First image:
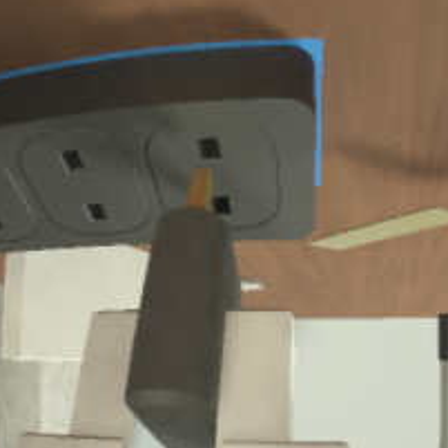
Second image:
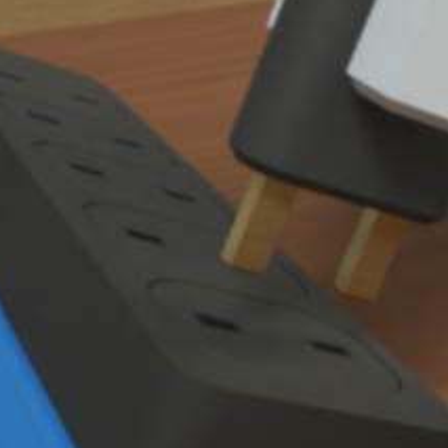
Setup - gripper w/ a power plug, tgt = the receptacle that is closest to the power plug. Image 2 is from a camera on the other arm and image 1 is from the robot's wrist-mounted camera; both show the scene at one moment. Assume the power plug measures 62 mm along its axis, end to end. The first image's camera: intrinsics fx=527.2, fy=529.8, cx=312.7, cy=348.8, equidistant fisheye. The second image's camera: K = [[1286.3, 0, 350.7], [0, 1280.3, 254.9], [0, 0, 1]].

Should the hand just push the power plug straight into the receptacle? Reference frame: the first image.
Yes. It's lined up and straight, so guide it straight in.
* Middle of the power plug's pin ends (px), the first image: (210, 206)
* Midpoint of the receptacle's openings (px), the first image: (214, 179)
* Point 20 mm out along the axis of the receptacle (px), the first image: (206, 236)
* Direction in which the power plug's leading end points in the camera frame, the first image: [0.00, -0.89, 0.45]
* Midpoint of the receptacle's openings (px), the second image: (276, 335)
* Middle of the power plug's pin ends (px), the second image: (298, 282)
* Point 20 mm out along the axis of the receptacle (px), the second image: (321, 227)
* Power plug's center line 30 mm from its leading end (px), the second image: (367, 115)
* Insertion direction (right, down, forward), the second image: [-0.38, 0.90, 0.21]
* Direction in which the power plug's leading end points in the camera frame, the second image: [-0.38, 0.90, 0.21]
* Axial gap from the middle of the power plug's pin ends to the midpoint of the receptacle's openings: 10.0 mm
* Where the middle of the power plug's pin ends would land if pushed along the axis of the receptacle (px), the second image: (276, 335)
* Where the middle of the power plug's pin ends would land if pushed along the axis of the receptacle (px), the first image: (214, 179)
